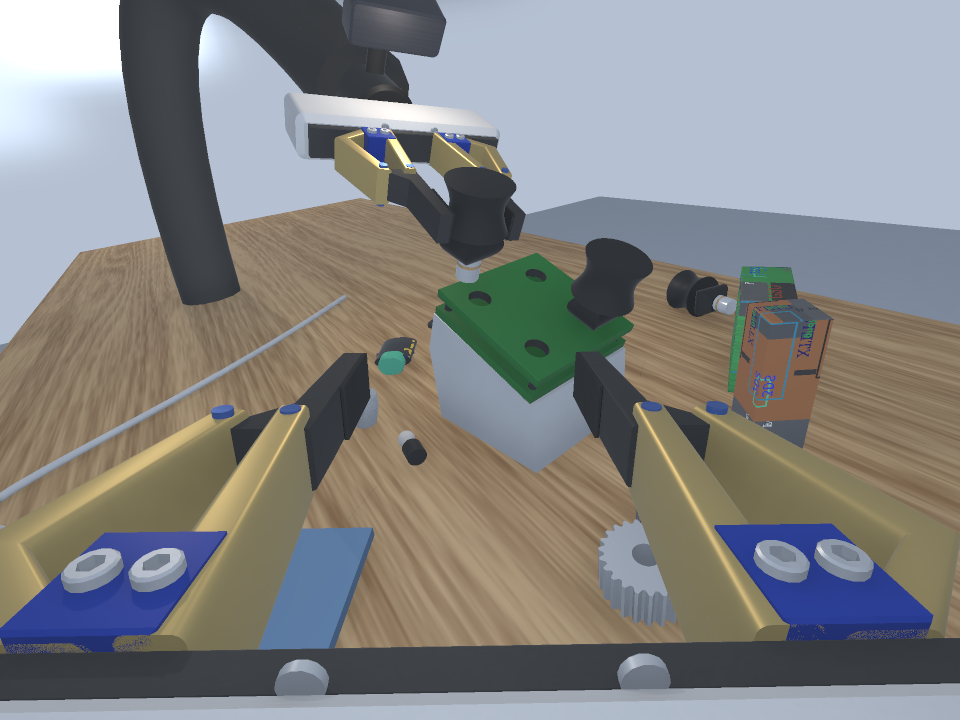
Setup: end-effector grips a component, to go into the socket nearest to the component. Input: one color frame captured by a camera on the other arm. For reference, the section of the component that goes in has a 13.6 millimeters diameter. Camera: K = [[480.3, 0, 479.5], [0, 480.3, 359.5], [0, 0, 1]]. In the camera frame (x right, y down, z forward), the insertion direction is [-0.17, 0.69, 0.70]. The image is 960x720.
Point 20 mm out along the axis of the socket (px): [486, 270]
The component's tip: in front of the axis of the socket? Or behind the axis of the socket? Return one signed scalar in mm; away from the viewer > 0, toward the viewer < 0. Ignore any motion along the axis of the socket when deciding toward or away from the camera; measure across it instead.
7.1
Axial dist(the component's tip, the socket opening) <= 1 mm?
No
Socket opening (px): [479, 298]
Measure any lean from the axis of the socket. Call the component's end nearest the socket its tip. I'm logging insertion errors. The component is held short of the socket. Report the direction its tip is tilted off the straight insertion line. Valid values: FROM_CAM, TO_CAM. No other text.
TO_CAM
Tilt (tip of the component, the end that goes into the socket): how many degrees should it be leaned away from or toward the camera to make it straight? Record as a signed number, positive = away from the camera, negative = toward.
3°
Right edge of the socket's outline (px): [491, 300]
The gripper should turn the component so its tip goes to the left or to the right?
So the tip goes to the left.
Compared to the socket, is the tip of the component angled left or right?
Right.
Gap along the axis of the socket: 8.1 mm
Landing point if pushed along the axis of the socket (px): [465, 287]
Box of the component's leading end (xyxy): [456, 270, 477, 283]
